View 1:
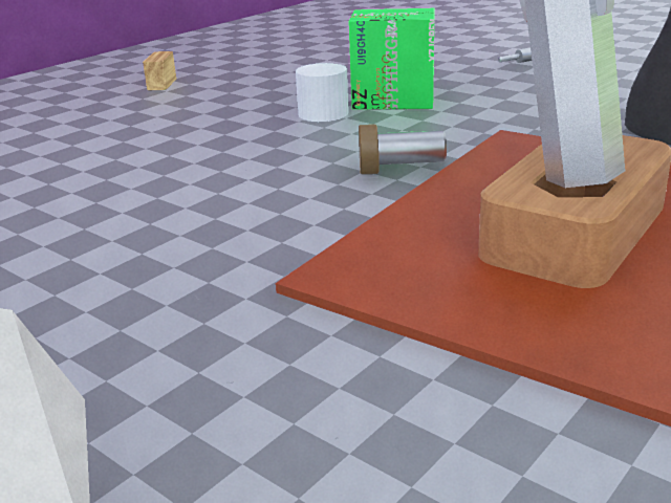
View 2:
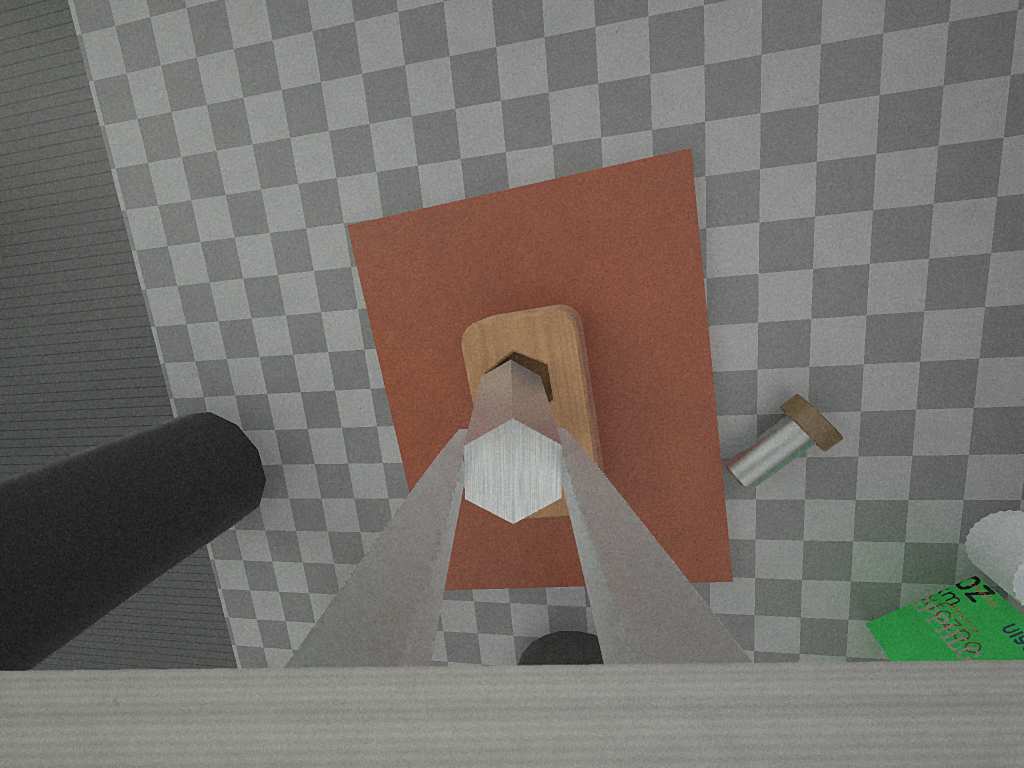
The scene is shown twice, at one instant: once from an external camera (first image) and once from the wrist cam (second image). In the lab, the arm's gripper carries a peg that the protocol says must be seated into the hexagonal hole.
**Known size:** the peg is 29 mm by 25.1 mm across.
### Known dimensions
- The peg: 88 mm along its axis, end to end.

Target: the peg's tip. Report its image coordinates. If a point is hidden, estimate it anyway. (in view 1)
[585, 175]

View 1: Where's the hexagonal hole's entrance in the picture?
[573, 182]

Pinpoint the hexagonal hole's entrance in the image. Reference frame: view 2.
[519, 386]

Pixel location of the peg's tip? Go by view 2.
[510, 392]

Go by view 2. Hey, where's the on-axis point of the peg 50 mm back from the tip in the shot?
[511, 428]

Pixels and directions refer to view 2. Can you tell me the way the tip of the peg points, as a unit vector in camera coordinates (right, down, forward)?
[-0.01, -0.22, 0.98]

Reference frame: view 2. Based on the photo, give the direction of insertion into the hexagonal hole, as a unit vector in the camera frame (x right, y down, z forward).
[0.20, -0.23, 0.95]

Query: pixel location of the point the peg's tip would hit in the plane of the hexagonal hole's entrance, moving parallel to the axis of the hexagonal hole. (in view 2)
[512, 391]

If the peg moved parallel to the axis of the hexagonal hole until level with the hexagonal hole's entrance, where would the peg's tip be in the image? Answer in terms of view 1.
[584, 182]

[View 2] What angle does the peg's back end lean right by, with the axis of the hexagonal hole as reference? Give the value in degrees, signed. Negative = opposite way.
12.0

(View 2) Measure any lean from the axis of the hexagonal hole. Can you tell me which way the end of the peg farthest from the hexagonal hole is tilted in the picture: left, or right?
Right

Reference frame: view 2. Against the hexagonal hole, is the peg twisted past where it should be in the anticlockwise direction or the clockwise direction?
clockwise

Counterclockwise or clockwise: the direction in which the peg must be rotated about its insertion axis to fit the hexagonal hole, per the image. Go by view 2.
counterclockwise

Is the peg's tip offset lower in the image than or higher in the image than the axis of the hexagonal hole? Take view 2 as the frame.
lower

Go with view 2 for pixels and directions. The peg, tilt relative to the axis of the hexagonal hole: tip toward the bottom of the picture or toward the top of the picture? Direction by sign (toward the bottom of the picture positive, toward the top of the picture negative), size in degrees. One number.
1.2

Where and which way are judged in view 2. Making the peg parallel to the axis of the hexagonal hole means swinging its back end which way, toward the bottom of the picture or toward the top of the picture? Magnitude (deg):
down, 1.2°
